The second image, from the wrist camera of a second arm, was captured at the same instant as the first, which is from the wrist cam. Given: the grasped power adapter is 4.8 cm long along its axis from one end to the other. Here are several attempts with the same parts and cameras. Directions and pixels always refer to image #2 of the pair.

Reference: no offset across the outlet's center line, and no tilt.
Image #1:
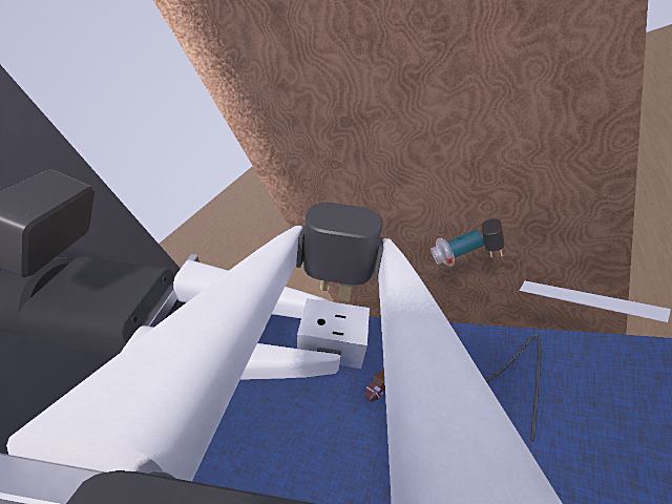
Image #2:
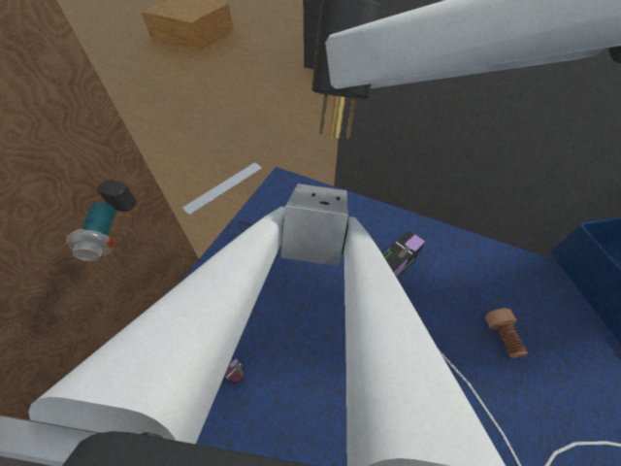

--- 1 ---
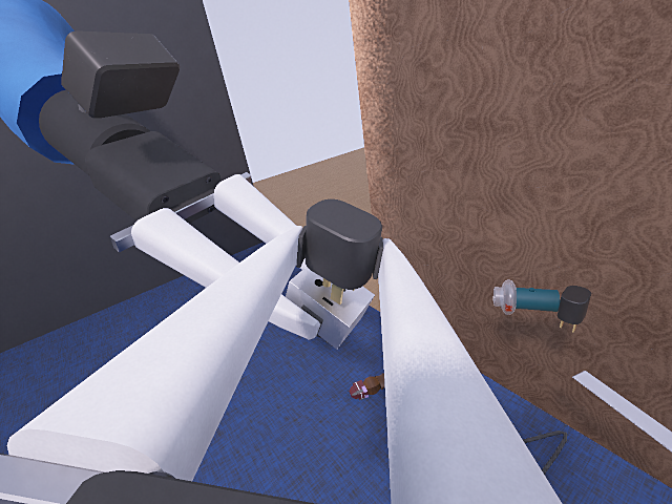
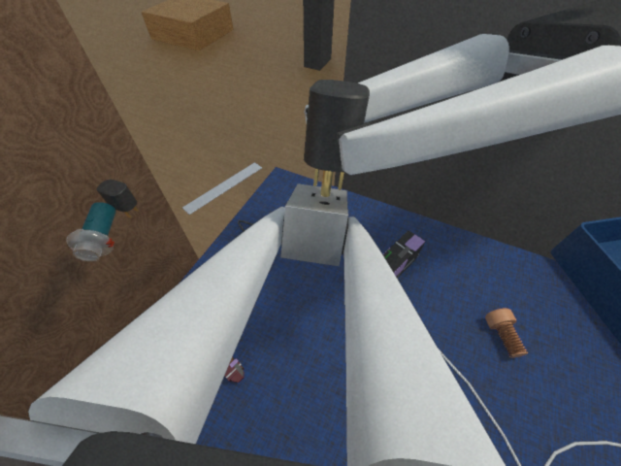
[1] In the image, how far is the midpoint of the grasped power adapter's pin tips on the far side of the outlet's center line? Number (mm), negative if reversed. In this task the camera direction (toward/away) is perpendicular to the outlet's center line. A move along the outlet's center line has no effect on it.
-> 4.5

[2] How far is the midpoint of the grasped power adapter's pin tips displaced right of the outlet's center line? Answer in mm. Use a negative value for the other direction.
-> 0.0
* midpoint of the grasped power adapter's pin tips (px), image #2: (326, 190)
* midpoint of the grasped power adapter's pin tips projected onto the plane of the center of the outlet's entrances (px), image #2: (325, 196)
